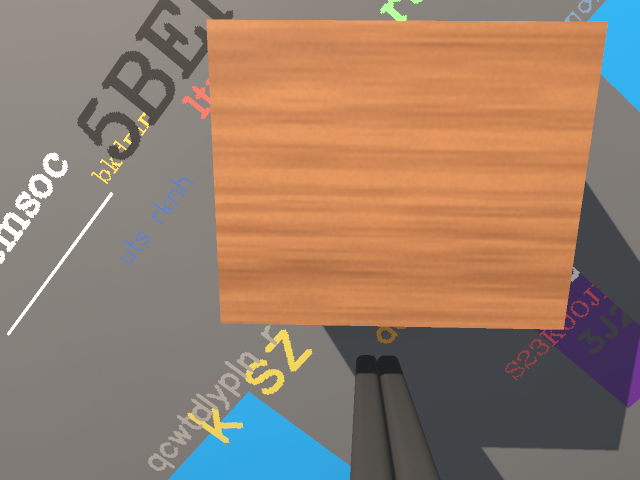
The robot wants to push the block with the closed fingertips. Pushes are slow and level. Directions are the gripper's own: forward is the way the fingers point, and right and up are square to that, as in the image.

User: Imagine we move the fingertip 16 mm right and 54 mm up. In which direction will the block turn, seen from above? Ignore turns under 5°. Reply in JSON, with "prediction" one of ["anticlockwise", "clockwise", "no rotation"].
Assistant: {"prediction": "anticlockwise"}

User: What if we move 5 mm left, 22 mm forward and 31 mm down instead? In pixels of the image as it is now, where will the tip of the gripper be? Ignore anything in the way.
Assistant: (349, 433)
